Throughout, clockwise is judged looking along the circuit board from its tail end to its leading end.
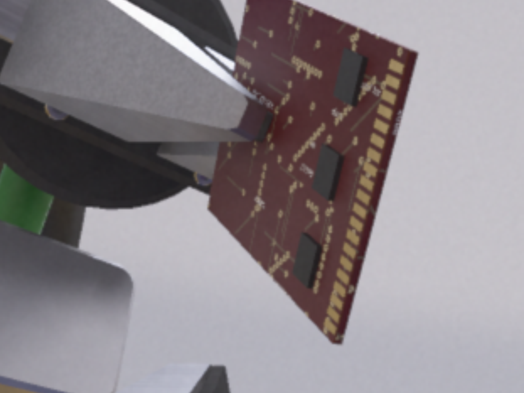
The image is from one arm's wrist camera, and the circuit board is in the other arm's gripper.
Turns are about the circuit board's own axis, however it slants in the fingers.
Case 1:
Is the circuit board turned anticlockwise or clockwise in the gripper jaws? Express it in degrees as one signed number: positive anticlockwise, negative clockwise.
-16
